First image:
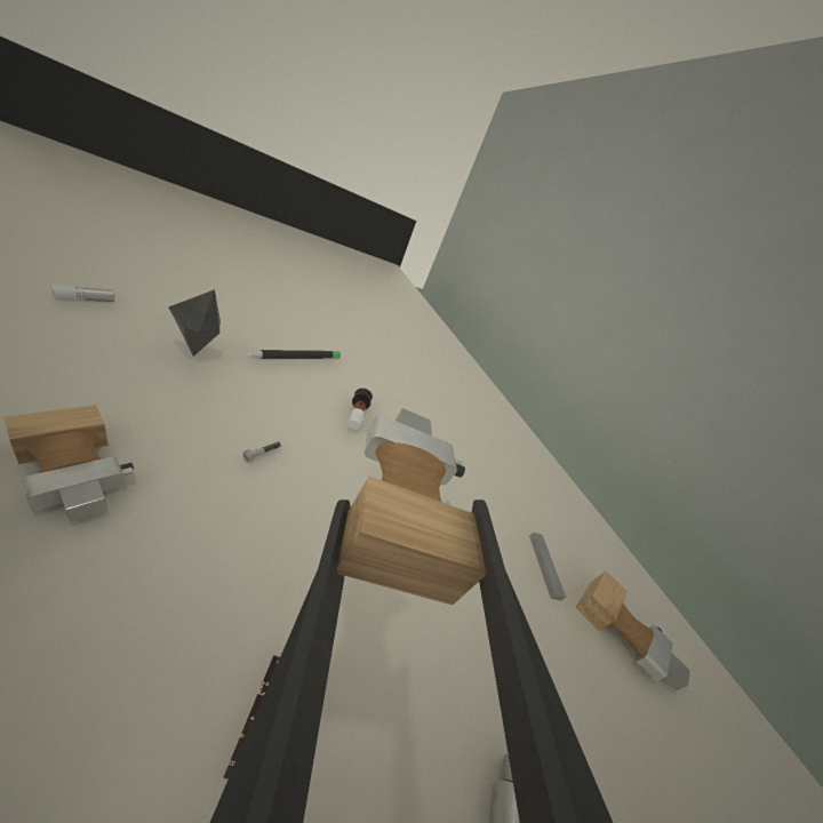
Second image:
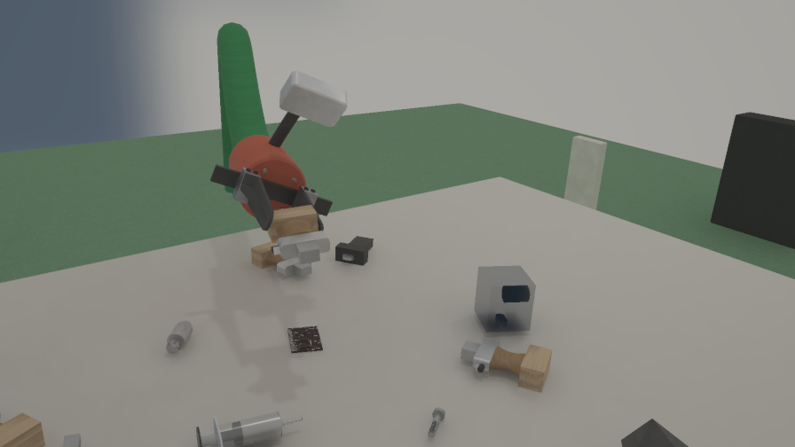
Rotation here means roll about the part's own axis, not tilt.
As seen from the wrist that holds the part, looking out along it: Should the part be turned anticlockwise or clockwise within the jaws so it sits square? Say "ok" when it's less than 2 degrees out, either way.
anticlockwise

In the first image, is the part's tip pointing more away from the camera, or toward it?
away

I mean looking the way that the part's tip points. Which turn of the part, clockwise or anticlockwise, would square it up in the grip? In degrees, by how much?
27 degrees anticlockwise

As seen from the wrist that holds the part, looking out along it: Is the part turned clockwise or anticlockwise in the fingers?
clockwise
